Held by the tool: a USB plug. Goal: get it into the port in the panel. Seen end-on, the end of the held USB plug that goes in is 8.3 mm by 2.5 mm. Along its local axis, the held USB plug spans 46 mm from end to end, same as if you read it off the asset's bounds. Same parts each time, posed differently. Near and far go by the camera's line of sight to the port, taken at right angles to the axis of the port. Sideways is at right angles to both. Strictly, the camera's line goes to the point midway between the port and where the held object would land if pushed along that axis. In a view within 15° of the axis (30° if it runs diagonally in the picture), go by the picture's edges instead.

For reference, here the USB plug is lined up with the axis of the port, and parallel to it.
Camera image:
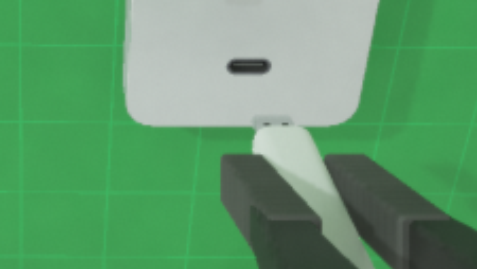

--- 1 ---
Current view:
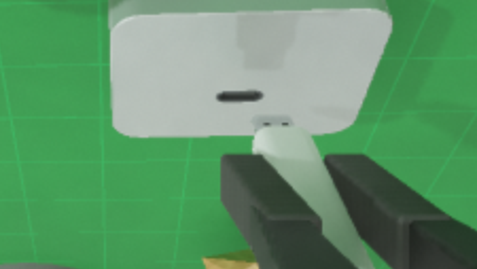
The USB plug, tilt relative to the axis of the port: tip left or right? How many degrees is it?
left, 7.0 degrees

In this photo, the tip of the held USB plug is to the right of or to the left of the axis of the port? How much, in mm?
right, 5.5 mm

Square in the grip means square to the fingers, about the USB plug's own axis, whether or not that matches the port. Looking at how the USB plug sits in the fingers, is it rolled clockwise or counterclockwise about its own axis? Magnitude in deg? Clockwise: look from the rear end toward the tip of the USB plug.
0.0 degrees

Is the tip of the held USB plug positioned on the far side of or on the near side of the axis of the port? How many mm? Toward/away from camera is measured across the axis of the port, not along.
near side, 2.5 mm

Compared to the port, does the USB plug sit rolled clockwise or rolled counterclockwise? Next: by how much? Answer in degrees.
clockwise, 3.9 degrees

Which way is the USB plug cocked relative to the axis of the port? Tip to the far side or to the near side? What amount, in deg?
far side, 20.5 degrees

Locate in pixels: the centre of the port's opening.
(239, 96)

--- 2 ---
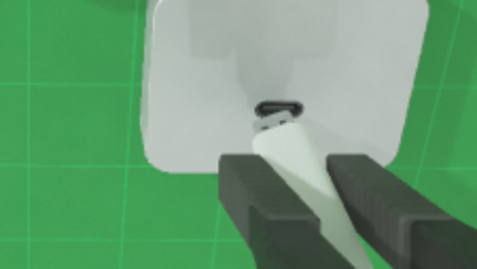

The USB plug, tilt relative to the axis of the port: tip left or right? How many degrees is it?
0.0 degrees

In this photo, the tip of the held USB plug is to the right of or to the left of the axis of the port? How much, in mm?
left, 2.3 mm

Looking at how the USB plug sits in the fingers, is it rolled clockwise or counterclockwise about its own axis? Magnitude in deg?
counterclockwise, 23.7 degrees

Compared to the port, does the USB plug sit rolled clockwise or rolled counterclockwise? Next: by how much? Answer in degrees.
counterclockwise, 23.7 degrees

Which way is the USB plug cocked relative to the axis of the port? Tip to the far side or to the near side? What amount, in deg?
0.0 degrees

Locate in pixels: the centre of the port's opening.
(279, 109)

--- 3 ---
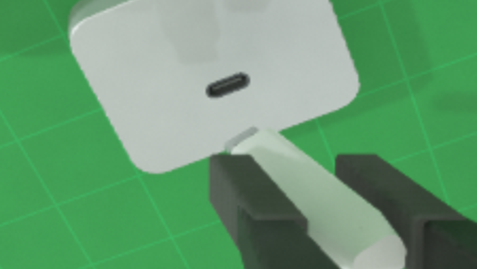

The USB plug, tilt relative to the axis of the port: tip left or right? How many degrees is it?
left, 16.9 degrees

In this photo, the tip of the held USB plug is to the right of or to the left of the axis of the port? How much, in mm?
left, 1.2 mm

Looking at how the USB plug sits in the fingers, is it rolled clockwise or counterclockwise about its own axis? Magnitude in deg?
counterclockwise, 26.7 degrees

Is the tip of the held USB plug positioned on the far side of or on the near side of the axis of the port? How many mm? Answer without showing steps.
far side, 3.2 mm

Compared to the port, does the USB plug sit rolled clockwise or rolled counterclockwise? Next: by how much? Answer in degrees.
clockwise, 0.5 degrees

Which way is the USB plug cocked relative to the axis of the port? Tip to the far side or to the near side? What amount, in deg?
far side, 10.8 degrees

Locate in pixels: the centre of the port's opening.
(227, 85)

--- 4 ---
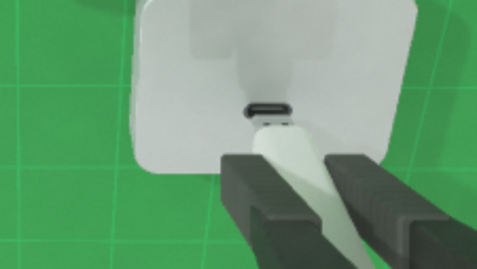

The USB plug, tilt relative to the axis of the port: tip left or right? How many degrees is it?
0.0 degrees

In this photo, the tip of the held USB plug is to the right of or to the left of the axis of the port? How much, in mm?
0.0 mm

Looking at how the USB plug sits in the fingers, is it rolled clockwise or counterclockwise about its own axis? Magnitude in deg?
0.0 degrees

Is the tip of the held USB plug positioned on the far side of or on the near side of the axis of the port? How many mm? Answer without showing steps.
0.0 mm

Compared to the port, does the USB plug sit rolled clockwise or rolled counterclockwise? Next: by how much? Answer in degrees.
0.0 degrees

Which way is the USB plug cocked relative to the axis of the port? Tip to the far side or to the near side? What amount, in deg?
0.0 degrees

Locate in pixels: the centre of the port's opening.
(267, 111)

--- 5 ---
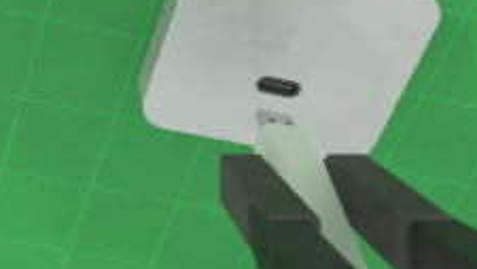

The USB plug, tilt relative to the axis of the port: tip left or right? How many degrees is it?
right, 1.4 degrees

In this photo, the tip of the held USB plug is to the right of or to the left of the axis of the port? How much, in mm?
left, 3.2 mm

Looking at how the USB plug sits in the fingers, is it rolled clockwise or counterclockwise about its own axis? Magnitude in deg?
clockwise, 15.2 degrees

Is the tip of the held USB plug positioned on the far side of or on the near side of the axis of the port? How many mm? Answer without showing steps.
near side, 2.4 mm

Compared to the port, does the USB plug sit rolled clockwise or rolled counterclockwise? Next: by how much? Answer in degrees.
clockwise, 2.2 degrees

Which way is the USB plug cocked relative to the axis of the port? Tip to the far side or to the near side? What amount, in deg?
near side, 1.5 degrees

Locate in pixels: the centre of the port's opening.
(278, 87)

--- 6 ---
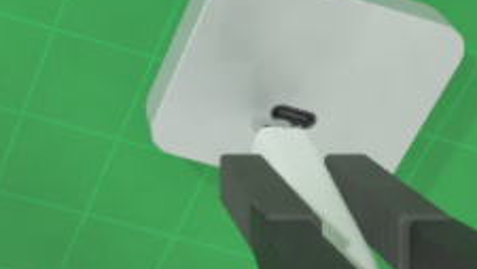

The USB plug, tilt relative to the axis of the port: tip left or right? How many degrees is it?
left, 0.9 degrees

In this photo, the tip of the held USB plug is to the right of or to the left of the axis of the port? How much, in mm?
left, 4.8 mm

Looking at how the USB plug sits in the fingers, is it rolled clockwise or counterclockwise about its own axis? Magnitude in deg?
clockwise, 7.0 degrees

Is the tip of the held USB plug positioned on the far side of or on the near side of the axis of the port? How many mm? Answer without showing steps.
near side, 2.7 mm

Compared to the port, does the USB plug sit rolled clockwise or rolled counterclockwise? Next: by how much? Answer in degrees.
counterclockwise, 10.5 degrees

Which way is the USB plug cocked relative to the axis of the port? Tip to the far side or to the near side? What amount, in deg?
far side, 1.9 degrees

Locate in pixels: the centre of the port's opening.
(293, 116)

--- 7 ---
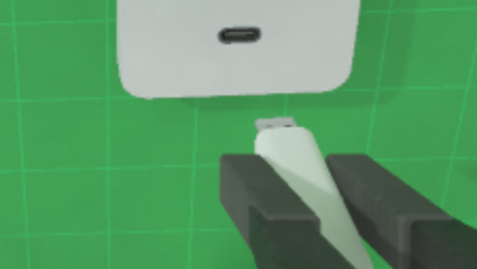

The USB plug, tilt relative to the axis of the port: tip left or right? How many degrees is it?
right, 0.8 degrees

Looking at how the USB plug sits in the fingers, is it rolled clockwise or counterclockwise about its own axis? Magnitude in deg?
counterclockwise, 5.1 degrees

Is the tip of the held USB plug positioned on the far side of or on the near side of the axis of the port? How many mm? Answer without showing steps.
far side, 6.9 mm

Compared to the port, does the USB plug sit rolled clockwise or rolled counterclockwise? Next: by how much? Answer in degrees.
counterclockwise, 2.6 degrees

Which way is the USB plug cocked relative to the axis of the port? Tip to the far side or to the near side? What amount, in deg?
far side, 3.5 degrees

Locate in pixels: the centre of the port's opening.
(239, 35)
